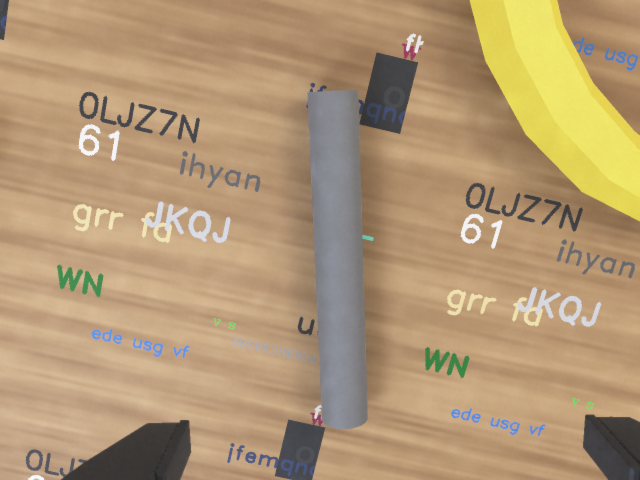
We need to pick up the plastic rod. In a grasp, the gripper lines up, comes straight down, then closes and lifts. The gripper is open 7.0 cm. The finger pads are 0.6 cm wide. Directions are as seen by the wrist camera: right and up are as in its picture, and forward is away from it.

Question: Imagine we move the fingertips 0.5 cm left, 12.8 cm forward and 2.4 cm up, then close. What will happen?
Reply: It slips out of the fingers as they lift.

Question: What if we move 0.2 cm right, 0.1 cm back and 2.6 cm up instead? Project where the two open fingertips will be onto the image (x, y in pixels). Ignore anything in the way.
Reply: (201, 289) and (597, 283)

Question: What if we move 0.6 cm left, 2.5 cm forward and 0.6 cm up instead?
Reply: (188, 373) and (508, 369)

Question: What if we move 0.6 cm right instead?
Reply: (225, 435) and (618, 430)

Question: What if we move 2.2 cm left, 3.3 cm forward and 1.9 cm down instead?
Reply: (126, 473) and (429, 469)

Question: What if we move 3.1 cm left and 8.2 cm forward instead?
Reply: (145, 352) and (369, 349)

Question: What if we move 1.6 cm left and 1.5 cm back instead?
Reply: (65, 464) and (520, 458)
